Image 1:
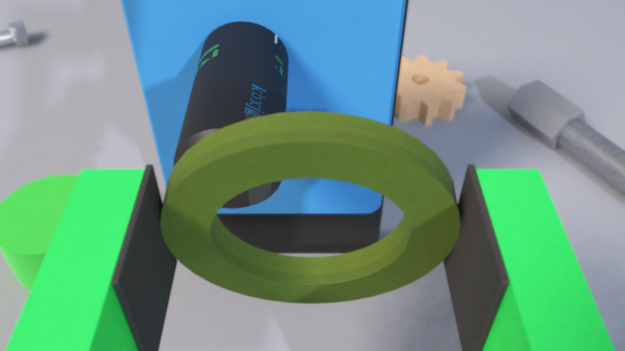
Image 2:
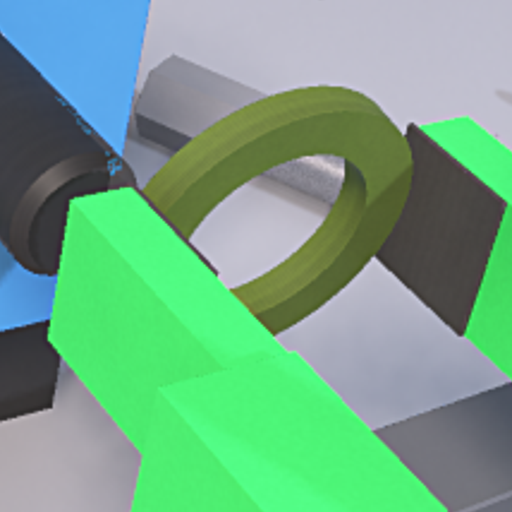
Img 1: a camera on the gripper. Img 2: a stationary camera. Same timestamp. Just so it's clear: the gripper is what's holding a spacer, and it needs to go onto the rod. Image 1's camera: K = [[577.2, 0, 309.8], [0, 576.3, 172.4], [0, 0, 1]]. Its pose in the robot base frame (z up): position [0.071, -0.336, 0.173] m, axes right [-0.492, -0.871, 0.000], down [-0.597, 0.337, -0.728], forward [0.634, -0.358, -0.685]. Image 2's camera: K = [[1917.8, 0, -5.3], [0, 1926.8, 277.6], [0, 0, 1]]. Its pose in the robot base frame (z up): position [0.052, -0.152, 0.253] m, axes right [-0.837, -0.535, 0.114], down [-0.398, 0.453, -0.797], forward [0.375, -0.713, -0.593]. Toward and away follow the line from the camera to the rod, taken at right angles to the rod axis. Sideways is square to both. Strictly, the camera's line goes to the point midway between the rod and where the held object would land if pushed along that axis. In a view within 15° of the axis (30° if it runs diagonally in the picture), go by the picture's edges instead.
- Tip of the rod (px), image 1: (227, 177)
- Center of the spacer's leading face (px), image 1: (310, 209)
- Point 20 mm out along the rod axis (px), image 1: (215, 258)
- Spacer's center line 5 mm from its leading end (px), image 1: (310, 235)
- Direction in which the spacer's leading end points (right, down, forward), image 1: [0.00, -0.79, 0.62]
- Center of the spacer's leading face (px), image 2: (250, 214)
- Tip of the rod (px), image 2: (81, 222)
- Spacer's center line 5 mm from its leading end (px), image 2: (268, 237)
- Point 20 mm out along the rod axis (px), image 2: (152, 301)
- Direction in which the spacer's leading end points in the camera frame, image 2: [-0.44, -0.68, 0.58]
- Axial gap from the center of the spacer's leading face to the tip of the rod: 17 mm
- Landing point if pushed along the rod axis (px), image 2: (184, 149)
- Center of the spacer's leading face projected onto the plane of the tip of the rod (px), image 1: (310, 140)
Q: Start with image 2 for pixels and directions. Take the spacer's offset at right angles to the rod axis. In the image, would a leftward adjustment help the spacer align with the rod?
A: Yes
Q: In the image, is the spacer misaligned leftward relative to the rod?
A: No
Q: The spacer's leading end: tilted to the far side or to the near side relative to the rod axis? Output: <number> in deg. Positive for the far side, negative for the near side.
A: -6
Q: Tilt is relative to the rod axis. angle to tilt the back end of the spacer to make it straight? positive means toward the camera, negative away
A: +6°
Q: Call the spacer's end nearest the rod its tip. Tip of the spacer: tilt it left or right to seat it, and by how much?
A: Left by 6°
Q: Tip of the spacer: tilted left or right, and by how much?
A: Right by 6°
